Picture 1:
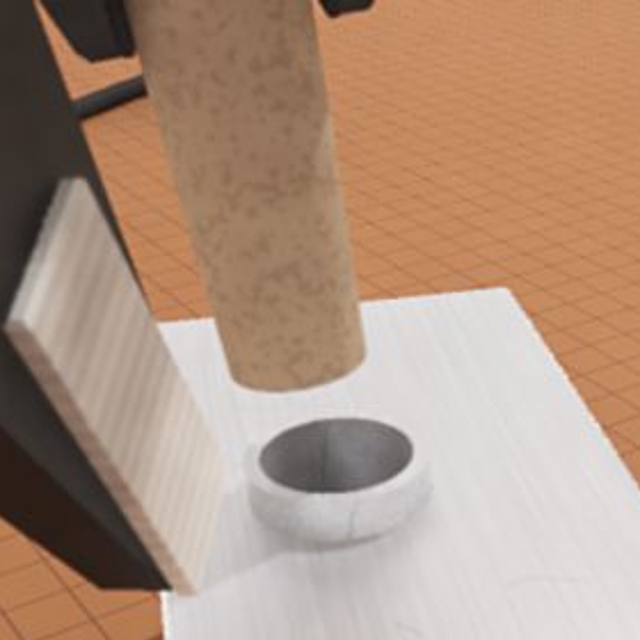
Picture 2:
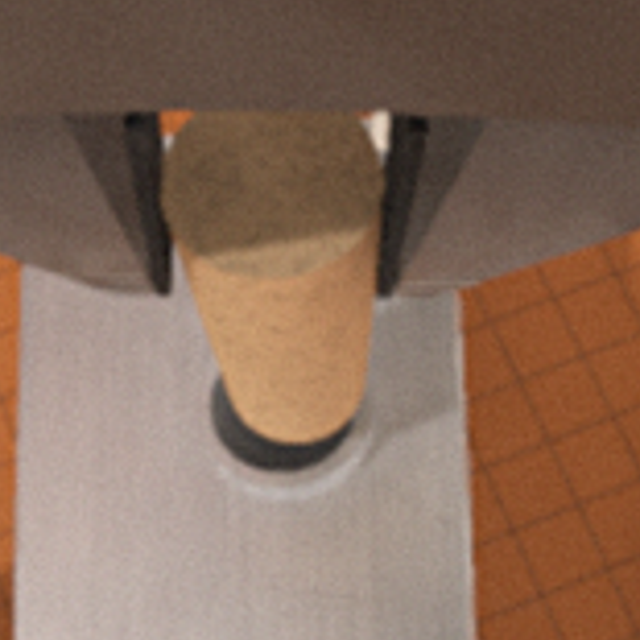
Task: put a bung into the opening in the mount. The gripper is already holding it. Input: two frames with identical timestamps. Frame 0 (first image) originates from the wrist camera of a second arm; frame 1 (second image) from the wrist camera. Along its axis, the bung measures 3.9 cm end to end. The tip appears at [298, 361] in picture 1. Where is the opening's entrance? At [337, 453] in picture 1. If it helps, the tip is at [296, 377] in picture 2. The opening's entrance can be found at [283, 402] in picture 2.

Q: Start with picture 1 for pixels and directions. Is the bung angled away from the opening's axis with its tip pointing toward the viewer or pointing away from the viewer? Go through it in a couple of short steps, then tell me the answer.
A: Tip at [298, 361]
20 mm back along its center line: [247, 129]
If it were straight, that would be at [271, 129]
The difference has a component of 2.6 px away from the viewer
At about 3.8 px/mm, that's 2.6 / 3.8 = 0.7 mm
Its back end leans asin(0.7 / 20) = 2° that way, so its tip points toward the viewer
So: Toward
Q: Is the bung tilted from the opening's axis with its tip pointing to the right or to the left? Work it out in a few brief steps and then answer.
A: Tip at [298, 361]
20 mm back along its center line: [247, 129]
If it were straight, that would be at [271, 129]
The difference has a component of 23.5 px to the left
At about 13.13 px/mm, that's 23.5 / 13.13 = 1.8 mm
Its back end leans asin(1.8 / 20) = 5° that way, so its tip points to the right
So: Right
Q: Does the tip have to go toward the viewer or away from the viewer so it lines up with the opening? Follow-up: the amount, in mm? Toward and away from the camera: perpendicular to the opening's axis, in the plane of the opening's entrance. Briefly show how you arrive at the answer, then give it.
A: Picture 1: tip at [298, 361], opening at [337, 453]
Picture 2: tip at [296, 377], opening at [283, 402]
Let g be the gap along the axis, d the offset away from picture 1's camera, and s the offset to the right in picture 1
s ≈ -2.4 mm
In picture 1 it looks 8.2 mm out along the axis: 0.87 g + 0.49 d + 0.01 s = 8.2
In picture 2 it looks 1.7 mm out along the axis: 0.37 g - 0.85 d + 0.38 s = 1.7
Solving: g = 9.0 mm, d = 0.8 mm
So: 0.8 mm toward
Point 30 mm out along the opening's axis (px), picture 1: [301, 118]
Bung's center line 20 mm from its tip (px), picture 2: [285, 292]
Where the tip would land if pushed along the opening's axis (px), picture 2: [308, 411]
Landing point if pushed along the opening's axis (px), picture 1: [309, 451]
